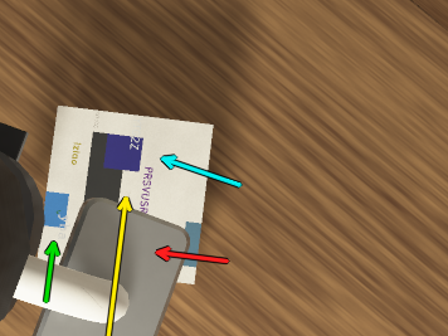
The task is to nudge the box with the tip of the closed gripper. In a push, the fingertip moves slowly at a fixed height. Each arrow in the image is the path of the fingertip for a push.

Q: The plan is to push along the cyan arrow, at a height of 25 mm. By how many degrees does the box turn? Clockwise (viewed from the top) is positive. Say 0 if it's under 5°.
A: -19
